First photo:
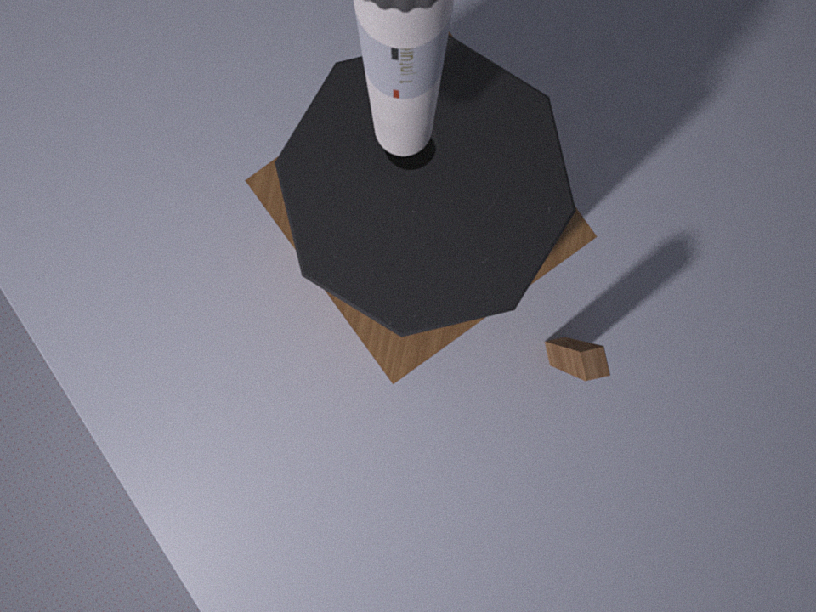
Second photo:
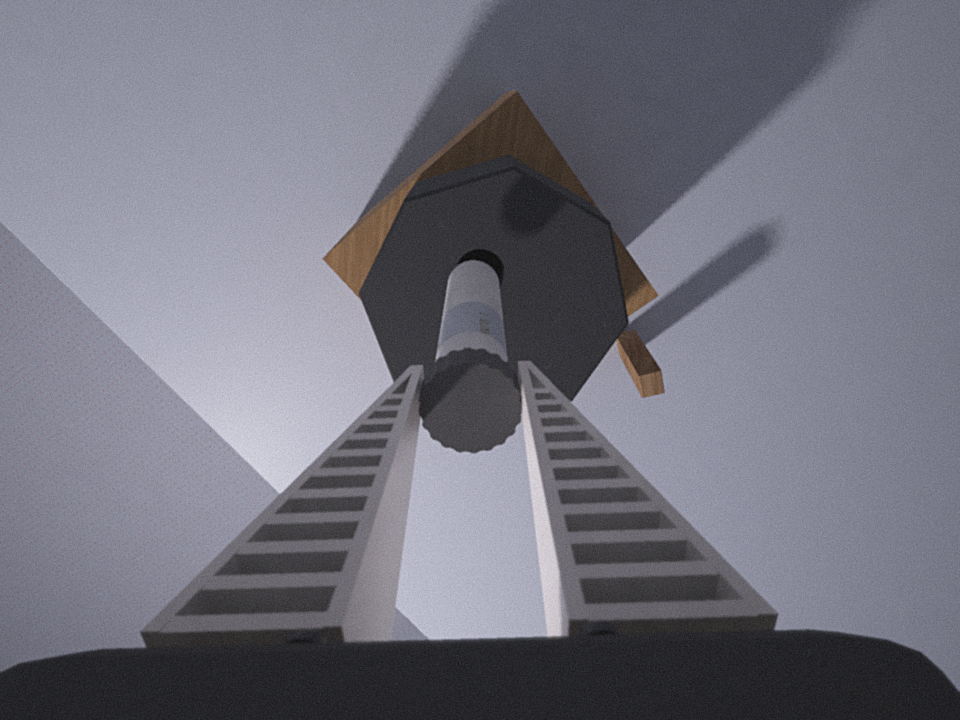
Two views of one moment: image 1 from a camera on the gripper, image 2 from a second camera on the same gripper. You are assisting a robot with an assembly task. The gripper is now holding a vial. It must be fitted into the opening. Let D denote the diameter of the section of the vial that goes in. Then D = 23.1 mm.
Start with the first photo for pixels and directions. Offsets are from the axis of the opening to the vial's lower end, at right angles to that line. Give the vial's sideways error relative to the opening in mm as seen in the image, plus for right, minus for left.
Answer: -3 mm
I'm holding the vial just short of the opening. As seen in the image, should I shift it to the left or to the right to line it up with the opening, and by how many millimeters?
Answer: To the right, 3 mm
